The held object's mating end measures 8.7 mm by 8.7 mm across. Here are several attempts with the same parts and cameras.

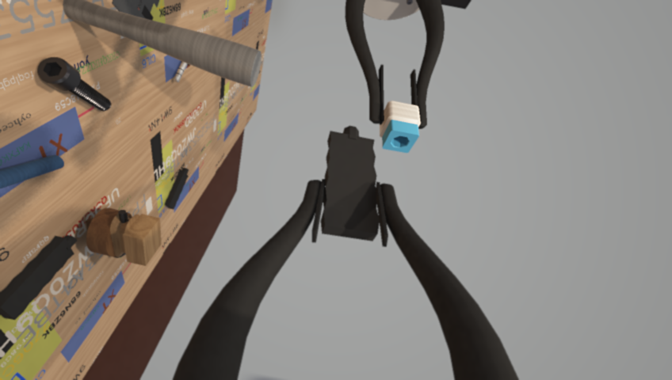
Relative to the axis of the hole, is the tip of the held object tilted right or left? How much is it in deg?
2° left

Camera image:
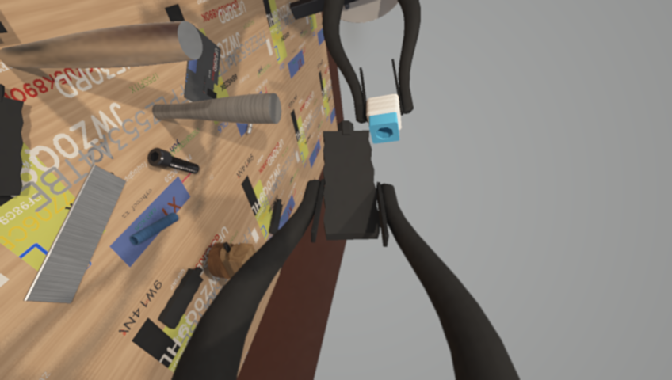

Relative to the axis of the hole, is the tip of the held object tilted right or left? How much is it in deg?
5° left

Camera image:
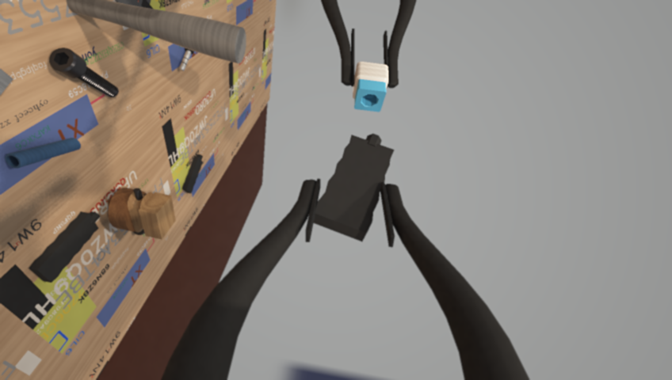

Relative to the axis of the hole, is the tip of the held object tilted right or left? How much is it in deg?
13° right

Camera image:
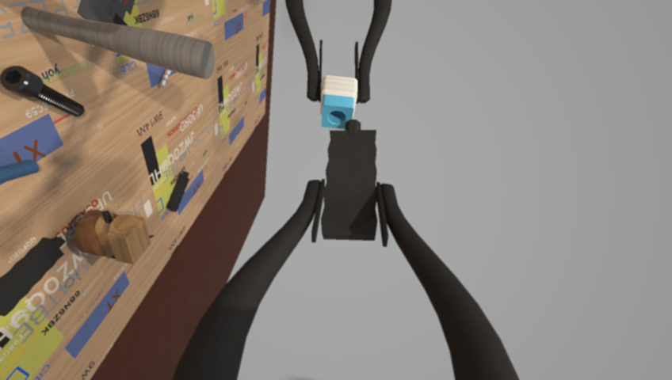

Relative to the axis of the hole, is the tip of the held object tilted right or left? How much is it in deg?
0°

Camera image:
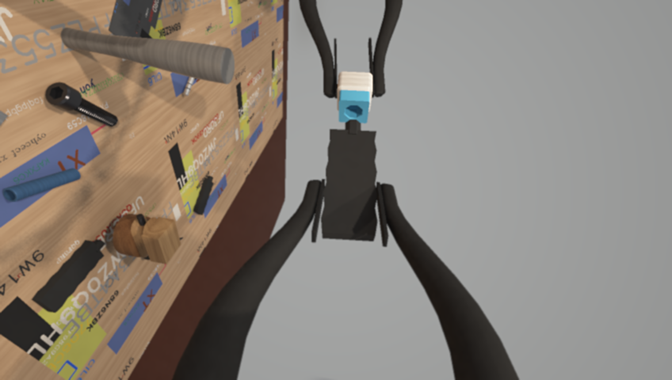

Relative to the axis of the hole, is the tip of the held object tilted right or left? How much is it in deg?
0°

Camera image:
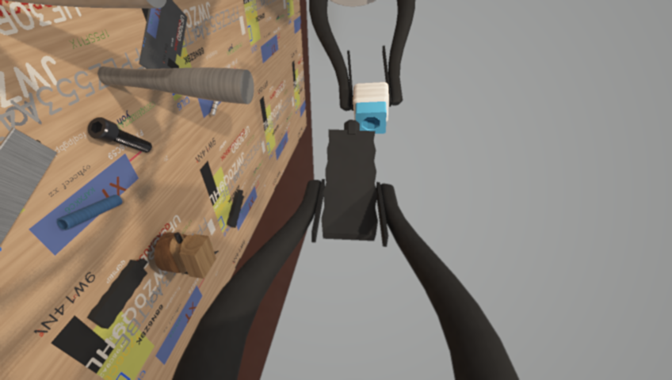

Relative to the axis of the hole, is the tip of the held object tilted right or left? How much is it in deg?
1° left

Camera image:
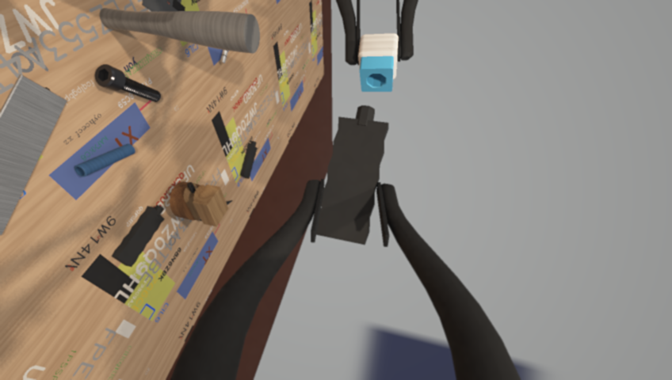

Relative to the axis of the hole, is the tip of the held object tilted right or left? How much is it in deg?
5° right

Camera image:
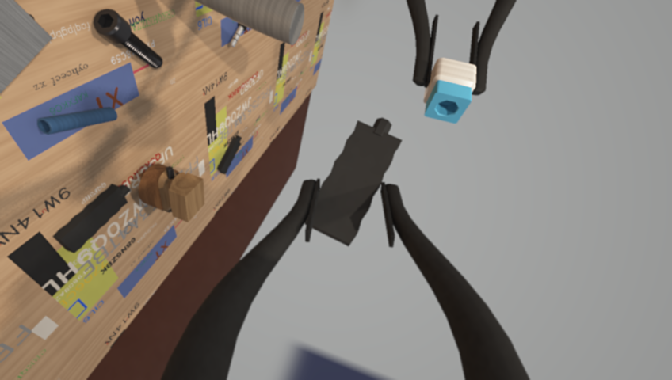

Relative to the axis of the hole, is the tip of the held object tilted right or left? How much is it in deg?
13° right
